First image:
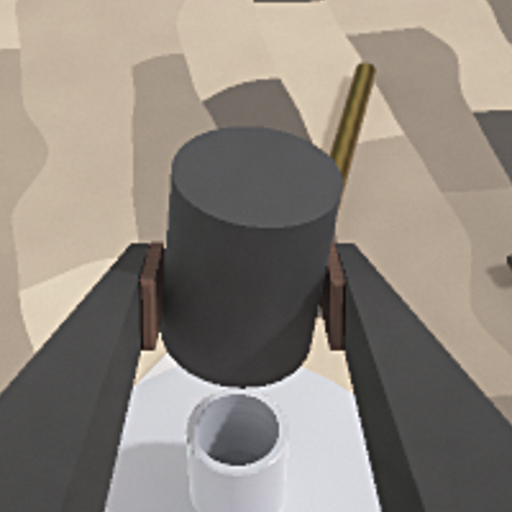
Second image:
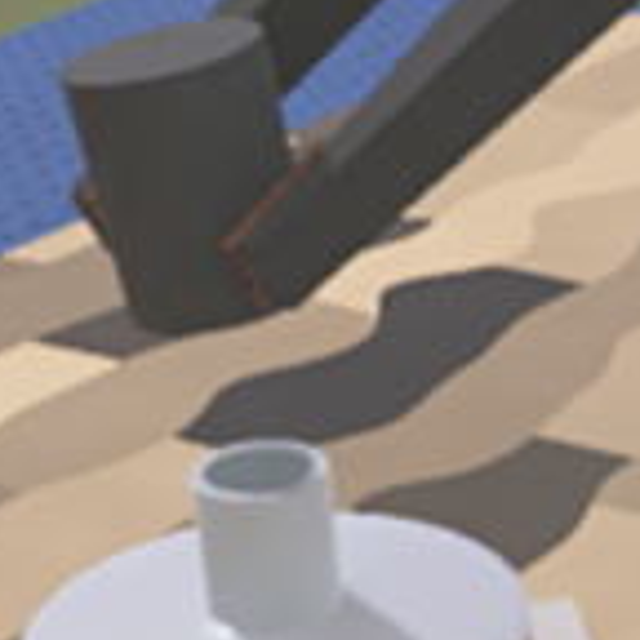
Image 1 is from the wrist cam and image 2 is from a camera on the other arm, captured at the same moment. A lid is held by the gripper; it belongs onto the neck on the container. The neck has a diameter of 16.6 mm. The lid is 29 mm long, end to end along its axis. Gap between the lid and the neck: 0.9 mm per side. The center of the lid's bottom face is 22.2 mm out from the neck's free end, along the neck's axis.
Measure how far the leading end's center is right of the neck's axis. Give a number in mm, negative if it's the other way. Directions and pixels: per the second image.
-1
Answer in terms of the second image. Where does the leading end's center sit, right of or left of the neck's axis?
left
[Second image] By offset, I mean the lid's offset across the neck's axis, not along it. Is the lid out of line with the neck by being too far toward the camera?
Yes
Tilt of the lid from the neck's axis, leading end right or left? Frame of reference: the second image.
right
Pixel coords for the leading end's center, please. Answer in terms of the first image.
(236, 331)
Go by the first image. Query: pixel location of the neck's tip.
(237, 428)
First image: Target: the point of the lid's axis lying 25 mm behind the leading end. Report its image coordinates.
(254, 197)
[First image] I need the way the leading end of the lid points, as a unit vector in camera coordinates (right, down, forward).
[-0.10, 0.80, 0.59]
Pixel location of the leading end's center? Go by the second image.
(227, 297)
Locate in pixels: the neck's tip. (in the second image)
(259, 469)
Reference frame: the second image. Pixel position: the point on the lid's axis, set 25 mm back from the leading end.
(169, 84)
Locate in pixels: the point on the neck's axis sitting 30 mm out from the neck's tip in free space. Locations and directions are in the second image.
(230, 227)
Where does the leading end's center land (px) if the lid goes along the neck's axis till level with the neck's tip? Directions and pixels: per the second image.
(248, 474)
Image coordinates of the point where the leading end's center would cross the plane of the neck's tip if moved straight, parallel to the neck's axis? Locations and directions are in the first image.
(237, 419)
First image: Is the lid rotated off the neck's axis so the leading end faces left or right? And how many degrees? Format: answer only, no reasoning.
left, 5.7°
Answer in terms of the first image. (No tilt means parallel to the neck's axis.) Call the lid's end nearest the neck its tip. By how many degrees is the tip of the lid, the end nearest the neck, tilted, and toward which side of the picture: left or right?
5.7° to the left
